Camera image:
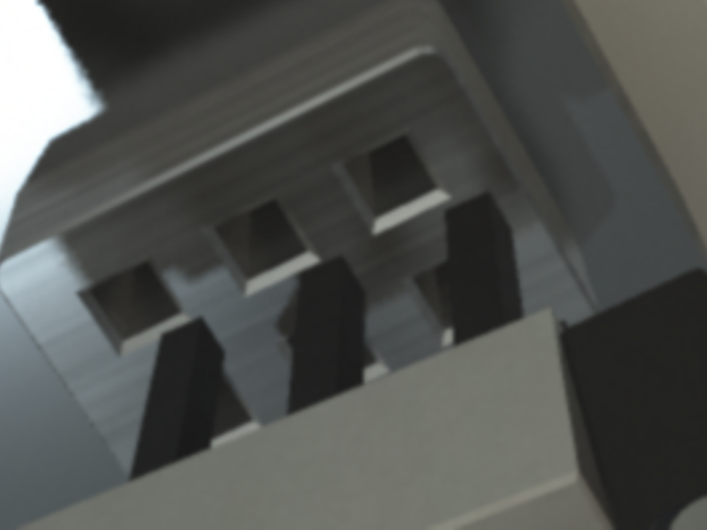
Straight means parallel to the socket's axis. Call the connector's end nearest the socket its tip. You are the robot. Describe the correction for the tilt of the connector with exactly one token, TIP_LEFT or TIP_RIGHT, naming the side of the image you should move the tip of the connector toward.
TIP_LEFT

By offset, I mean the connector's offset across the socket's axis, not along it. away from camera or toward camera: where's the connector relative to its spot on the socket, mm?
toward camera, 3.6 mm

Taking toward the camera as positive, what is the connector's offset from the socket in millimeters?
3.6 mm

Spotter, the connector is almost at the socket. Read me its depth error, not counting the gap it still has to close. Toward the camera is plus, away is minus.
+3.6 mm

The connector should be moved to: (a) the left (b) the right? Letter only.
a
